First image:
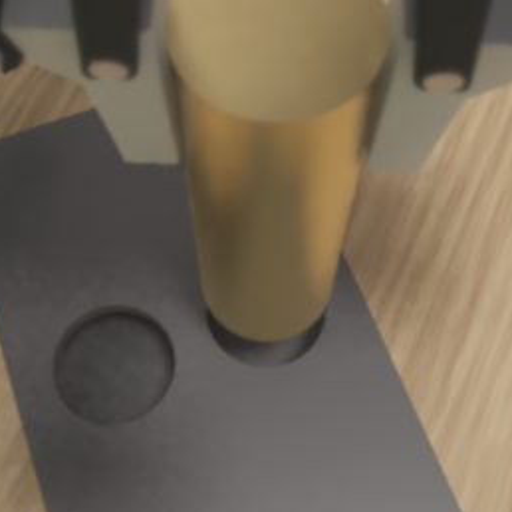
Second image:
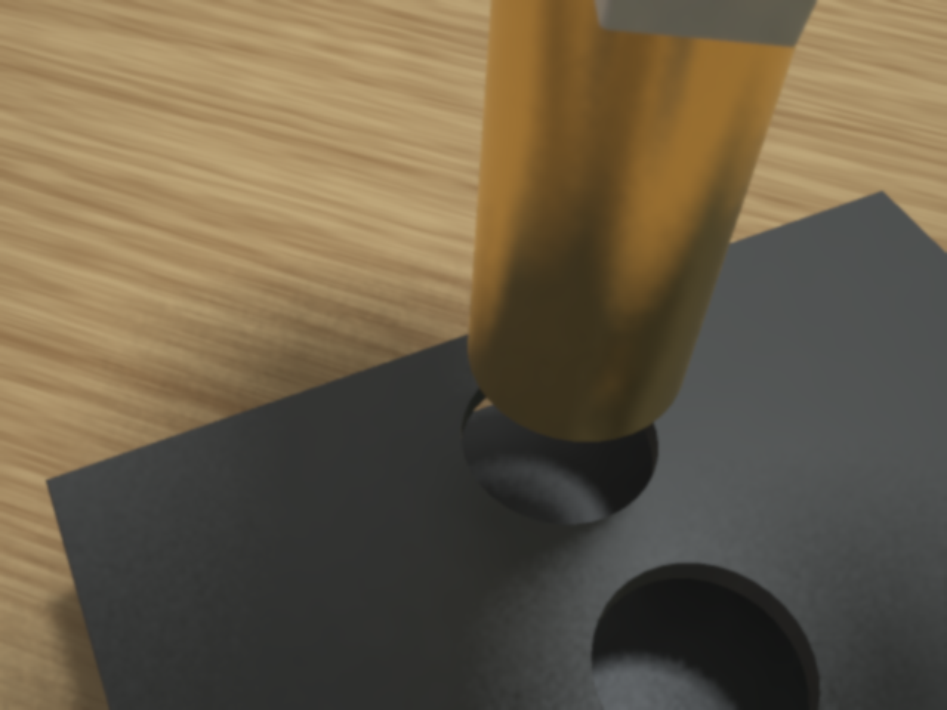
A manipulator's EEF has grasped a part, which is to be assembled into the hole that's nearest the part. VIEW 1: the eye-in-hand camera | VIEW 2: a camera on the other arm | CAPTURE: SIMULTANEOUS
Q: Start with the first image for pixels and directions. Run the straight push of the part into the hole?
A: Yes. It's lined up and straight, so guide it straight in.
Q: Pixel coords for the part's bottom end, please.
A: (266, 278)
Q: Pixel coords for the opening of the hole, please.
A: (265, 308)
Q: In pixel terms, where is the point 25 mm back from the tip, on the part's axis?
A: (268, 233)
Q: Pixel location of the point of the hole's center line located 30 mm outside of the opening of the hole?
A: (267, 262)
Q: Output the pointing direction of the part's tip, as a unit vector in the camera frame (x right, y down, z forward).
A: [0.01, 0.40, 0.92]
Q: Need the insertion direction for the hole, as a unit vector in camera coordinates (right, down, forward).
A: [0.01, 0.40, 0.92]
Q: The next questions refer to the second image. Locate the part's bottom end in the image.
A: (576, 350)
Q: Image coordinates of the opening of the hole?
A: (559, 436)
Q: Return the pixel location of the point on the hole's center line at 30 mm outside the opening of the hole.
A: (586, 303)
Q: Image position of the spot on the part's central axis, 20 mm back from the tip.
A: (597, 245)
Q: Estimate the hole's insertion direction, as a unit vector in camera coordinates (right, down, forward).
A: [-0.05, 0.62, 0.78]
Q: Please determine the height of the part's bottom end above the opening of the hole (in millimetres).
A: 20.4 mm
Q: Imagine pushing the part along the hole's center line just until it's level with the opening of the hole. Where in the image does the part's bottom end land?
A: (559, 436)
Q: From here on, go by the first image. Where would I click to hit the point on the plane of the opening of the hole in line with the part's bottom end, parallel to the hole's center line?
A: (265, 308)
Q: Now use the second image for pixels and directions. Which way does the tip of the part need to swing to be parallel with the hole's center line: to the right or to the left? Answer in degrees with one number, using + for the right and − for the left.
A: 0
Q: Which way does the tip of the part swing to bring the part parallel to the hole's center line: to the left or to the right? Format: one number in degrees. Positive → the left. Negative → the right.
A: 0
